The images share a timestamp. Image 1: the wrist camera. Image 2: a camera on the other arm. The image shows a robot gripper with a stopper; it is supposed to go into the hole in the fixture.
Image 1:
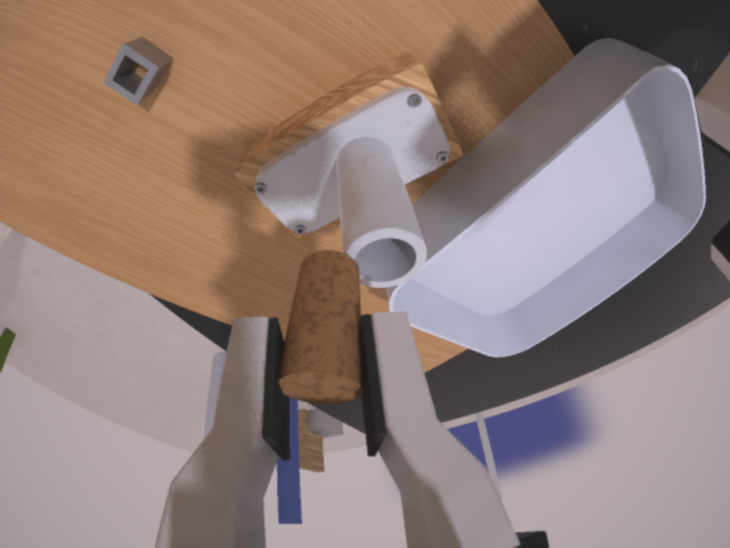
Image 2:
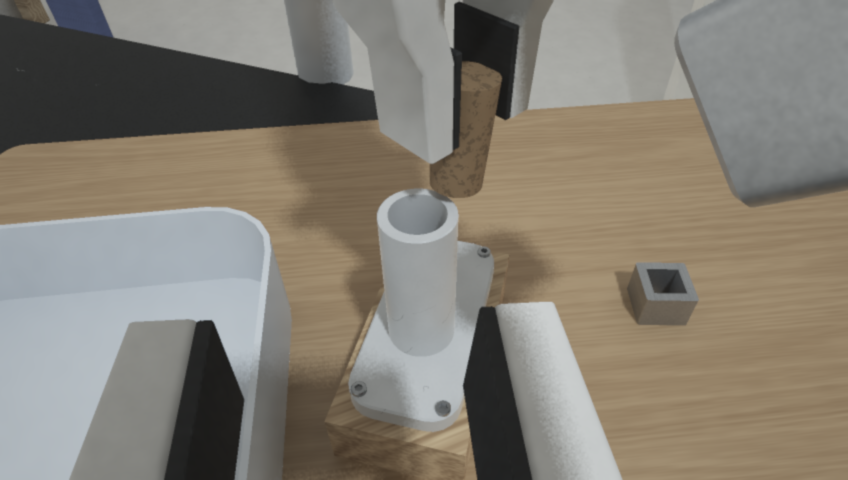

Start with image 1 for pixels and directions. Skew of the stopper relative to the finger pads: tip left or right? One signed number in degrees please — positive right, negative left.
6

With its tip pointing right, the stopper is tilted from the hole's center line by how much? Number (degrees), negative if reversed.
6

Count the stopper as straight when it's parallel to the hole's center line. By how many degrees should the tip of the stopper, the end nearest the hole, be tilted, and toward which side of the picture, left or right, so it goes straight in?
6° to the left

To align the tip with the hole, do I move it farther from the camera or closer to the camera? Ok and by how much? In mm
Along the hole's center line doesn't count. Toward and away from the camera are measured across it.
farther, 2.0 mm

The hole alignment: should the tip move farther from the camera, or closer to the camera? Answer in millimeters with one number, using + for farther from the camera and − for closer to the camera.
2.0
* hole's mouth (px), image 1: (385, 261)
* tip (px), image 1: (329, 271)
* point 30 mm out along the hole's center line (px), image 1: (402, 349)
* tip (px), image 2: (455, 182)
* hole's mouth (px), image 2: (417, 213)
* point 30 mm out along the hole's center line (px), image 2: (414, 133)
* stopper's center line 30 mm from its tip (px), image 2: (464, 96)
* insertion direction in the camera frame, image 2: [0.01, 0.71, 0.70]
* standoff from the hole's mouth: 3.1 mm
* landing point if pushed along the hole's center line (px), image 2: (455, 189)
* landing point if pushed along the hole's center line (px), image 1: (329, 263)

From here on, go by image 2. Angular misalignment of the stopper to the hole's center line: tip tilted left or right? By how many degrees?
left, 4°

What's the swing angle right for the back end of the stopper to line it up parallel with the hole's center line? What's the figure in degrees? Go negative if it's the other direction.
-4
